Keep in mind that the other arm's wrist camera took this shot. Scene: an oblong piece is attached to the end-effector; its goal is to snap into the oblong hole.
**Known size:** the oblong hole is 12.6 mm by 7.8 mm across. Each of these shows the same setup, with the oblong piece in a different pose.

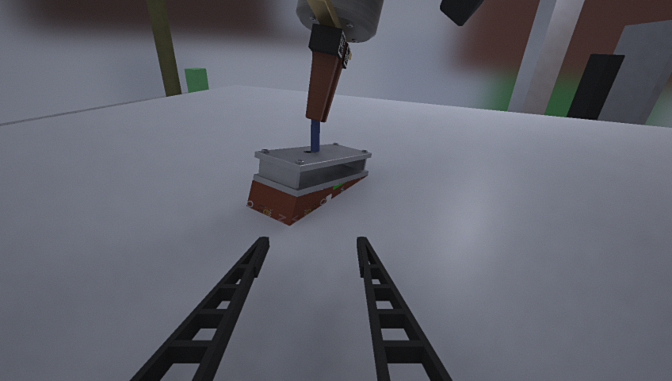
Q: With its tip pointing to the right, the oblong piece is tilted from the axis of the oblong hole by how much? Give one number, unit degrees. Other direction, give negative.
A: +6
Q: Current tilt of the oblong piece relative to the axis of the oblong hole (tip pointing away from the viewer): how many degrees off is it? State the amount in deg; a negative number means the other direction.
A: -4
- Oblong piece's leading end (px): (315, 151)
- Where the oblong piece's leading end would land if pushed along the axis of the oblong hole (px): (315, 152)
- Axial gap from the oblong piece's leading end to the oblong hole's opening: 1 mm

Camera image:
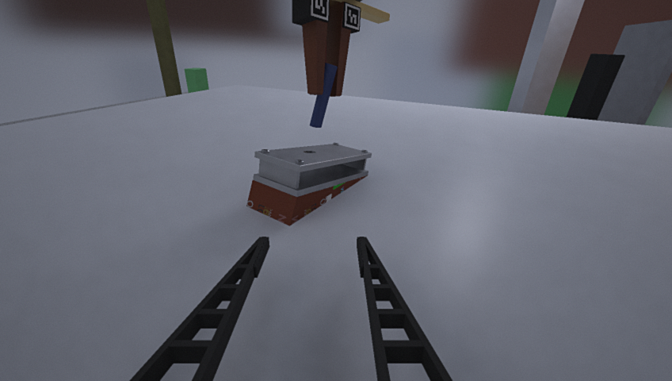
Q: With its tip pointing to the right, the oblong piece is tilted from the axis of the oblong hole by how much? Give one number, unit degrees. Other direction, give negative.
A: -7
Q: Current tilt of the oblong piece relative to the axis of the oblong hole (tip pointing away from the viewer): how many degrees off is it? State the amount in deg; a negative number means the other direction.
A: +3
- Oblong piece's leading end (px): (315, 126)
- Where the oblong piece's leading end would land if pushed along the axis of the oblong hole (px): (312, 152)
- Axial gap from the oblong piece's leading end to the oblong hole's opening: 22 mm

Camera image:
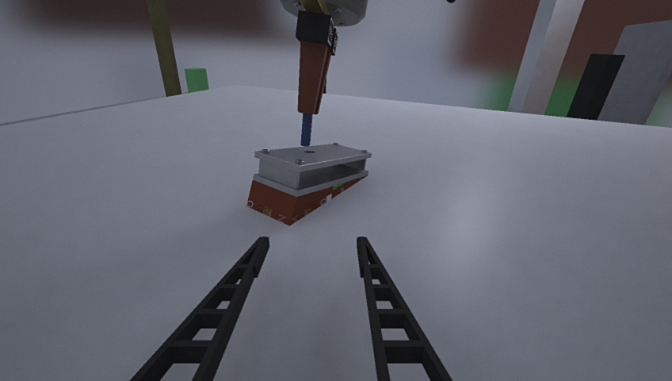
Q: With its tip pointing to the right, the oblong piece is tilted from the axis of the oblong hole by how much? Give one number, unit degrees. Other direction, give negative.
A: +2
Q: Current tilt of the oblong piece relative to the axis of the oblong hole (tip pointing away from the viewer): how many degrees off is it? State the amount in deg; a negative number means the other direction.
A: +3
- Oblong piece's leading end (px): (305, 144)
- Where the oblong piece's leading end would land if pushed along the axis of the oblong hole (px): (304, 151)
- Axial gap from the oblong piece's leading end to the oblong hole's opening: 6 mm

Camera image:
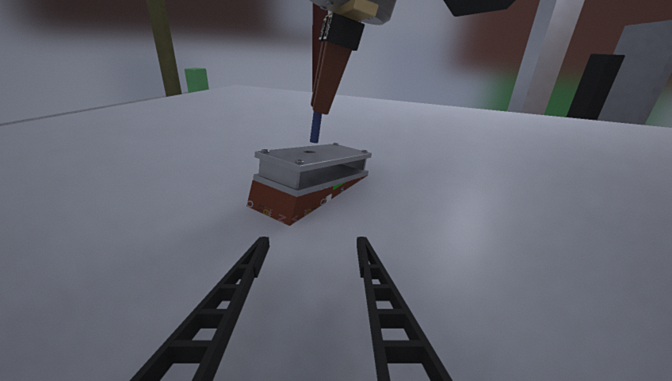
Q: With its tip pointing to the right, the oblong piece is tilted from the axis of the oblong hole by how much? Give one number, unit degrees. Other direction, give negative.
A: -1
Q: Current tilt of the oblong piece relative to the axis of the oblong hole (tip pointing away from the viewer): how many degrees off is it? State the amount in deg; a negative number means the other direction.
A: +2
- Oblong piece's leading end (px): (314, 141)
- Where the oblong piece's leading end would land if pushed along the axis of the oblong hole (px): (312, 152)
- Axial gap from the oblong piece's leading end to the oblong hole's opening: 10 mm

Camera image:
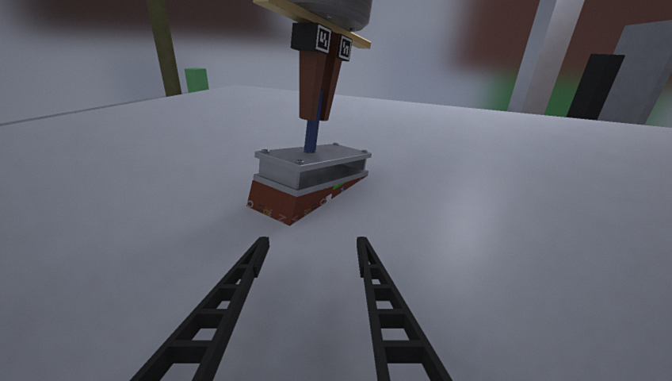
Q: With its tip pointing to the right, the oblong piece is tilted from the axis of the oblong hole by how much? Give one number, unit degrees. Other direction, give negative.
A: 0
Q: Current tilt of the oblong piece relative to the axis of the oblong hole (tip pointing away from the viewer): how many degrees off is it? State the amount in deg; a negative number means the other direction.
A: 0
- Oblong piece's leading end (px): (309, 150)
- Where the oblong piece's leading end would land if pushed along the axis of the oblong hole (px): (309, 151)
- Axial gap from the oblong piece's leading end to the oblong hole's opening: 1 mm

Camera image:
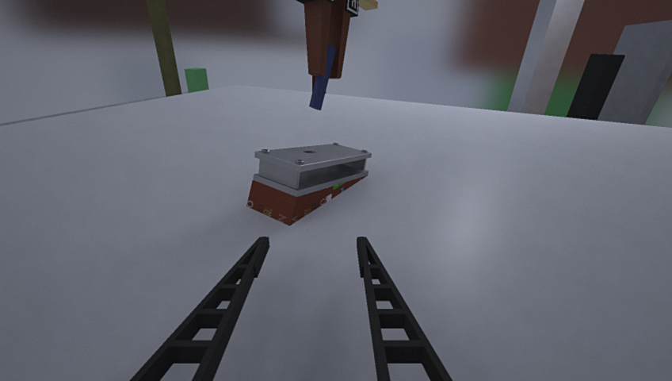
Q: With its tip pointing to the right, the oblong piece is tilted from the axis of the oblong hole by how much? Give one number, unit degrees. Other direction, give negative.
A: -7
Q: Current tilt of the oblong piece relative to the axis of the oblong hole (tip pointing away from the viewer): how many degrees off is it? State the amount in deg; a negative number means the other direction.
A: -10
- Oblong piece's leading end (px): (315, 108)
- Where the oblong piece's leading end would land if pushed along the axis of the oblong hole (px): (309, 152)
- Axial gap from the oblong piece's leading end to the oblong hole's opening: 36 mm

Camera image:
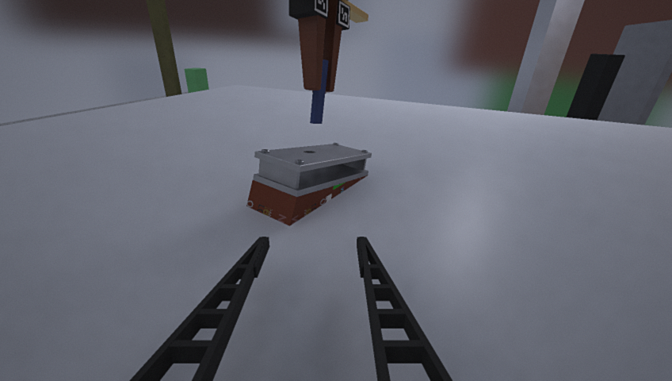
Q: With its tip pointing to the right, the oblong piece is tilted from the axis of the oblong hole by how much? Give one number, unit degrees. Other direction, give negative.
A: +1
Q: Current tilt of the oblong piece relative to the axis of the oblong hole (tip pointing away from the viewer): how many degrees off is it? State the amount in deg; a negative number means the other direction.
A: +2
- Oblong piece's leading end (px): (316, 123)
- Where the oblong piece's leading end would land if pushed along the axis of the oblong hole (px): (312, 151)
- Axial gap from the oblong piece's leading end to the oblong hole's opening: 24 mm

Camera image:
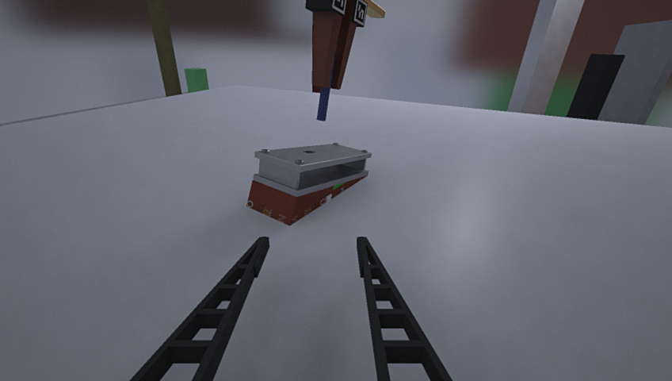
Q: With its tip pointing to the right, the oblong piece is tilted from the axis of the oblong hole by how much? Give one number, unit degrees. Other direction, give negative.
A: -1
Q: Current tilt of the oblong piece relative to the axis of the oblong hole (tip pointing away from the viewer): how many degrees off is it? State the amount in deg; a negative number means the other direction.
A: +1
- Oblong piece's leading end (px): (321, 120)
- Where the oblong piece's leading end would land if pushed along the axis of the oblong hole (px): (317, 152)
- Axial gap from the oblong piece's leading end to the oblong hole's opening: 28 mm
